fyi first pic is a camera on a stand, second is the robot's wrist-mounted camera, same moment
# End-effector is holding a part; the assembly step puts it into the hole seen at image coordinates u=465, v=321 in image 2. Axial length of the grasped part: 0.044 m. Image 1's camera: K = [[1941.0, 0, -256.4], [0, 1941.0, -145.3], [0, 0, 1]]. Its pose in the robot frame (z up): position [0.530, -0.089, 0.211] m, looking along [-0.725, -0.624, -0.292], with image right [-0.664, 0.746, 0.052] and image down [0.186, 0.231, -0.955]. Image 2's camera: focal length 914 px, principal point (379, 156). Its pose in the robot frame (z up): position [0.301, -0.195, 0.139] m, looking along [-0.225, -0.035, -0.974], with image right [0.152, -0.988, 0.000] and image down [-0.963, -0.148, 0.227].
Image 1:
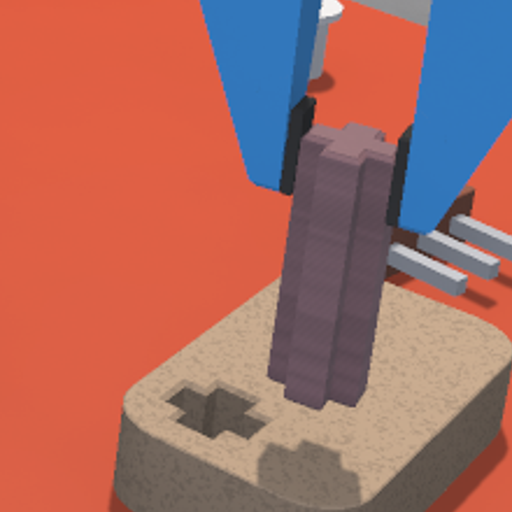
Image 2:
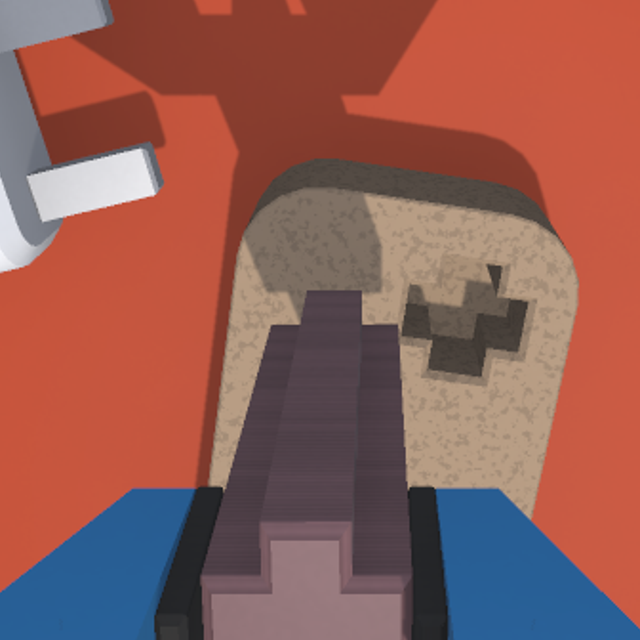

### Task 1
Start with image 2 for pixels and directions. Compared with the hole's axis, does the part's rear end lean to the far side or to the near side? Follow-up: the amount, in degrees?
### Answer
0°
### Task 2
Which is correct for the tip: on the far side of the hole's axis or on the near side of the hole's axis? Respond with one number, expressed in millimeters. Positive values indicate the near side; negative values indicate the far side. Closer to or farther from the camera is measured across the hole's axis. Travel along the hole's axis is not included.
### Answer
2.7
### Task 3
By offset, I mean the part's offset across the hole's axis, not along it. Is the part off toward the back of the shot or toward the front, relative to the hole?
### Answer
Toward the front
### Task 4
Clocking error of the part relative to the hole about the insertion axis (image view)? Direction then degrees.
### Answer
CCW 9 deg
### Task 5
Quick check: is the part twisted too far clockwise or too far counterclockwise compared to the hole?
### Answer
counterclockwise
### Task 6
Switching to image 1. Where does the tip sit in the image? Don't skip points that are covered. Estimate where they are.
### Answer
(315, 387)
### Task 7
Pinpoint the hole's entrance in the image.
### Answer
(215, 408)
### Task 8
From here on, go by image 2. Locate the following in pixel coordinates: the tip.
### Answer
(335, 346)
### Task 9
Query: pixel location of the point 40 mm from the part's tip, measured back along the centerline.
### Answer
(311, 580)
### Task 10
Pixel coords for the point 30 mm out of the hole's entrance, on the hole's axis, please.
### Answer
(493, 447)
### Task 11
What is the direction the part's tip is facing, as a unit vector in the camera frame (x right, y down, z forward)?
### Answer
[0.00, -0.22, 0.97]
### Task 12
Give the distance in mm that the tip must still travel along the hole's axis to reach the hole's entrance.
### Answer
11.2 mm
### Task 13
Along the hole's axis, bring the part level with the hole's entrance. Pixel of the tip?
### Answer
(339, 308)
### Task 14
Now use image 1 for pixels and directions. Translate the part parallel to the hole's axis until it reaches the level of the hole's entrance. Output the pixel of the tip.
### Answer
(306, 447)
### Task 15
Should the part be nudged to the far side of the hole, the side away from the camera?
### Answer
Yes
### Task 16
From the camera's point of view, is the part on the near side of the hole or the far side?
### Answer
The near side.
